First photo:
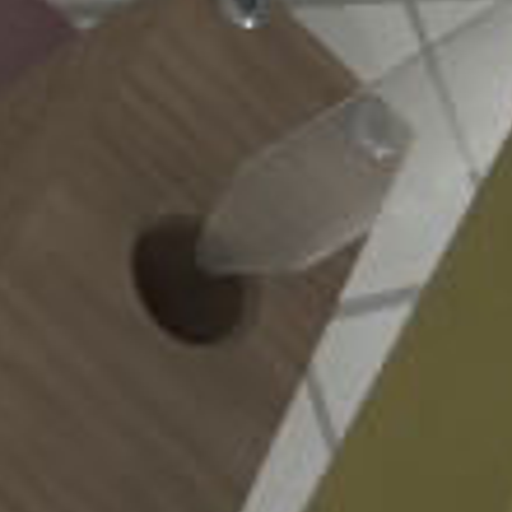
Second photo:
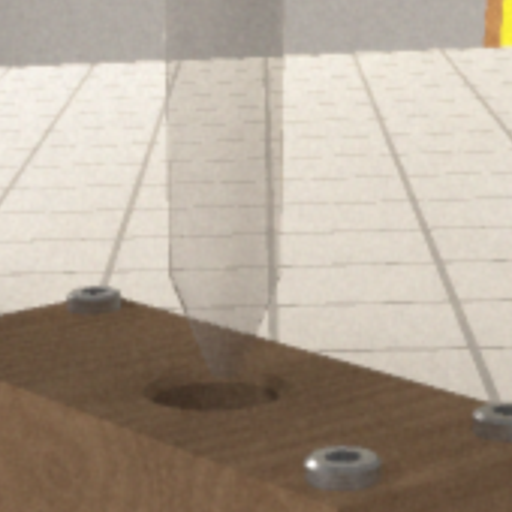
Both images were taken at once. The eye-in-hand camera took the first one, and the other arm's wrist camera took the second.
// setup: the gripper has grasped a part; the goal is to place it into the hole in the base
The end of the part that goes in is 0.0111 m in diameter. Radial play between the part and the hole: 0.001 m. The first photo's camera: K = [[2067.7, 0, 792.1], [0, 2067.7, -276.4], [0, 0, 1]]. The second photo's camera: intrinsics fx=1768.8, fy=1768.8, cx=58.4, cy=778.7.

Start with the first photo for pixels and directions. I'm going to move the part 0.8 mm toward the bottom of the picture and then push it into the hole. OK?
Yes. It's already straight, so go ahead.
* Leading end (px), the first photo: [206, 257]
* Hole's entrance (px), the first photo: [197, 273]
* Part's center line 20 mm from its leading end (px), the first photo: [350, 168]
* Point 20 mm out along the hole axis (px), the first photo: [340, 186]
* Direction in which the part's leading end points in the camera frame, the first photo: [-0.76, 0.50, 0.41]
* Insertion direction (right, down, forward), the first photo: [-0.76, 0.50, 0.41]
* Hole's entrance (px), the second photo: [216, 389]
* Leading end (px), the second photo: [225, 374]
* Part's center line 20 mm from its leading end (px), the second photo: [224, 169]
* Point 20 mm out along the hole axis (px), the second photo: [215, 186]
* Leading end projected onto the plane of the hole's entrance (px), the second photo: [225, 389]
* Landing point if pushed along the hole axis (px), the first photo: [195, 263]
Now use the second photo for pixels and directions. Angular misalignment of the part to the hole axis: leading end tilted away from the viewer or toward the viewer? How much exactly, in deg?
0.0°
